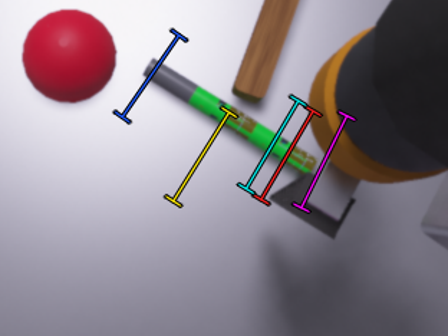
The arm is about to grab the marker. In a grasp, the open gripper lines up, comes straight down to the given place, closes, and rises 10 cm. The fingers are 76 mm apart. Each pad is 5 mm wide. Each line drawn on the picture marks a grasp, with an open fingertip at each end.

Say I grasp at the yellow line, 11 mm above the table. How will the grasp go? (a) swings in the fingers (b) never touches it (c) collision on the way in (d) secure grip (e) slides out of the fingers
c
